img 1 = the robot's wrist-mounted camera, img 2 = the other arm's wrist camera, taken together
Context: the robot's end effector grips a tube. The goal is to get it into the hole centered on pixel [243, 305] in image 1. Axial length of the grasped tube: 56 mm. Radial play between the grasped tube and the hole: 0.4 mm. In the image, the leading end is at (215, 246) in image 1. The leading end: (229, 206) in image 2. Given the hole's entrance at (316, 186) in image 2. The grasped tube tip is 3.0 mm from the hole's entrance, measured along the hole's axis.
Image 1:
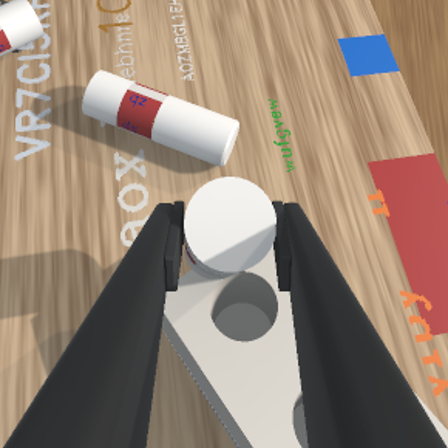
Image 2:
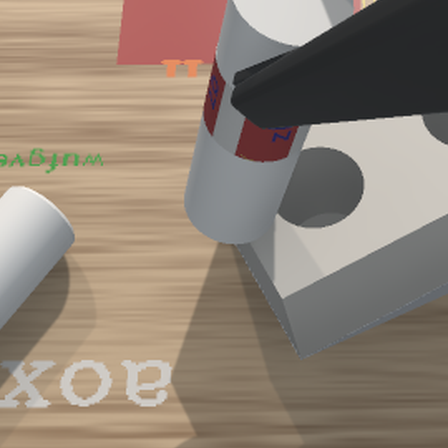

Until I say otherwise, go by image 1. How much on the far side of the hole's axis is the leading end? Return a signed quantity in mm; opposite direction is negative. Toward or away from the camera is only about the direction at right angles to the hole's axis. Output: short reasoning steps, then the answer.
Image 1: leading end at (215, 246), hole at (243, 305)
Image 2: leading end at (229, 206), hole at (316, 186)
Let g be the gap along the axis, d the offset away from image 1's camera, and s the offset to the right in image 1
s ≈ -7.7 mm
In image 1 it looks 15.2 mm out along the axis: 0.32 g + 0.94 d + 0.07 s = 15.2
In image 2 it looks -0.2 mm out along the axis: 0.55 g + 0.27 d + 0.79 s = -0.2
Solving: g = 3.0 mm, d = 15.7 mm
=> 15.7
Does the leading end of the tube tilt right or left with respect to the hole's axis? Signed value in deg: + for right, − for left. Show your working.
Leading end at (215, 246)
50 mm back along its center line: (228, 226)
If it were straight, that would be at (210, 149)
The difference has a component of 17.6 px right
At about 4.72 px/mm, that's 17.6 / 4.72 = 3.7 mm
Its back end leans asin(3.7 / 50) = 4° that way, so its leading end points left
=> -4
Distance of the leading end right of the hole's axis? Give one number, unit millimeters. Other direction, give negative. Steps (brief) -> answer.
Leading end at (215, 246), hole at (243, 305)
Gap along the axis ≈ 3.0 mm
Pushed straight in, it lands at (216, 251)
Its miss has a component of 27.0 px left
Scale that way ≈ 3.53 px/mm
Offset = 27.0 / 3.53 = 7.6 mm
=> -7.6
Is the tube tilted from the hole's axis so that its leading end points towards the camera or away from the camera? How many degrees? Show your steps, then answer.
Leading end at (215, 246)
50 mm back along its center line: (228, 226)
If it were straight, that would be at (210, 149)
The difference has a component of 70.3 px towards the camera
At about 4.16 px/mm, that's 70.3 / 4.16 = 16.9 mm
Its back end leans asin(16.9 / 50) = 20° that way, so its leading end points away from the camera
=> 20° away
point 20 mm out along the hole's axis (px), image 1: (244, 276)
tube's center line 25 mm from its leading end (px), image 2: (253, 128)
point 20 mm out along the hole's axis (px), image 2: (304, 125)
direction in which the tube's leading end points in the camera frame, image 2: [-0.21, 0.42, 0.88]
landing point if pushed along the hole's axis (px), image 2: (232, 214)
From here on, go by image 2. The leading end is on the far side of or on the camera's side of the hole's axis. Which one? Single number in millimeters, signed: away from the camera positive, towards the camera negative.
-0.9
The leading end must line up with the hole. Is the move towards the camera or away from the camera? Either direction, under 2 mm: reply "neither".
neither
